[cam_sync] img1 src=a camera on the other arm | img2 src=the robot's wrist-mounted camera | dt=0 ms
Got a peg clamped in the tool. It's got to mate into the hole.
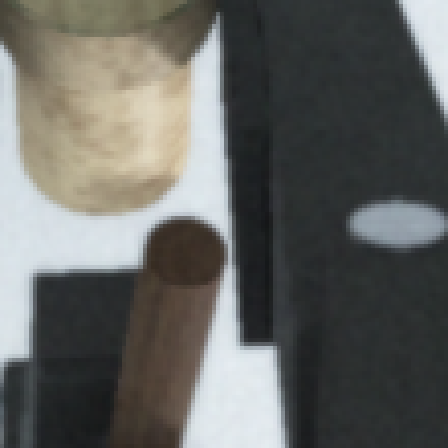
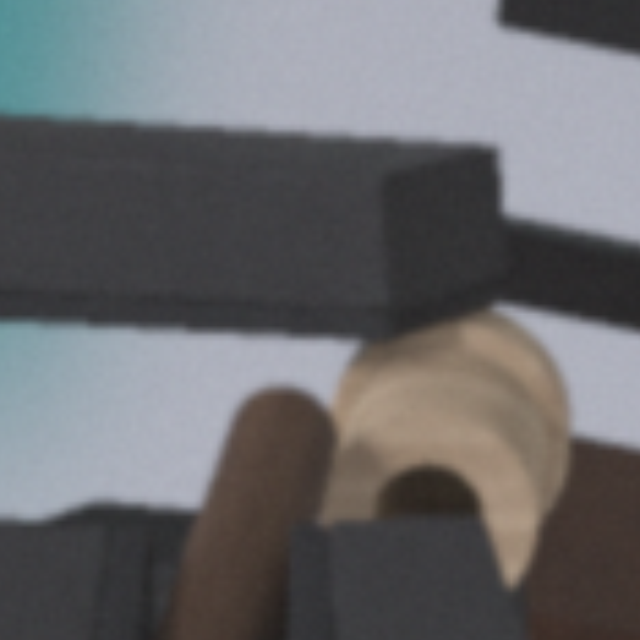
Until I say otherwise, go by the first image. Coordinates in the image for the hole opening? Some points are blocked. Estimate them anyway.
[104, 145]
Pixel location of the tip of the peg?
[185, 251]
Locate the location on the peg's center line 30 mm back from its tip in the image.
[146, 438]
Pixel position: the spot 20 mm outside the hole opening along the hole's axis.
[106, 283]
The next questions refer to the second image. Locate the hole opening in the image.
[428, 518]
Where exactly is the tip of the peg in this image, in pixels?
[283, 438]
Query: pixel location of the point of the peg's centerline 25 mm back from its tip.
[233, 602]
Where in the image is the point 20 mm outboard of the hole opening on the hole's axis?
[404, 620]
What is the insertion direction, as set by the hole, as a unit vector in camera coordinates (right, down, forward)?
[0.07, -0.42, 0.90]
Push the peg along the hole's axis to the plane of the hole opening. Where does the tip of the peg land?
[288, 427]
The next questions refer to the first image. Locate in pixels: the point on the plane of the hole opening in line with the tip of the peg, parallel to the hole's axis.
[186, 232]
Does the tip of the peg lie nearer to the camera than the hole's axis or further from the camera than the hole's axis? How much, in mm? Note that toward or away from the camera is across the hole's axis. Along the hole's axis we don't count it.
nearer, 7.9 mm
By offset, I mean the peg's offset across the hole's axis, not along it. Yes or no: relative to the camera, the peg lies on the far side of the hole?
No
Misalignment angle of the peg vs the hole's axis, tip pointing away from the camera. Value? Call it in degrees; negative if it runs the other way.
+0.3
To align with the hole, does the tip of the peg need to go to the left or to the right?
left
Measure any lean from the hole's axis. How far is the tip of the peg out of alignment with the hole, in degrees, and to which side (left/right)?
5.2 degrees, right
